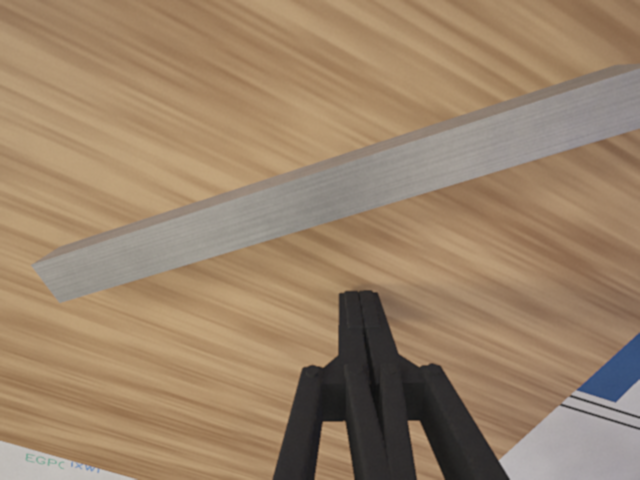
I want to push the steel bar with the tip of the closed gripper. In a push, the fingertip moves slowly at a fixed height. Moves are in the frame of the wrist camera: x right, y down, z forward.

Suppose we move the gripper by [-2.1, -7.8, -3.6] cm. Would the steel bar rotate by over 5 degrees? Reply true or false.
true

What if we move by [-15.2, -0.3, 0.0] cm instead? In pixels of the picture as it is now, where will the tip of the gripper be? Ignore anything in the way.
[48, 301]
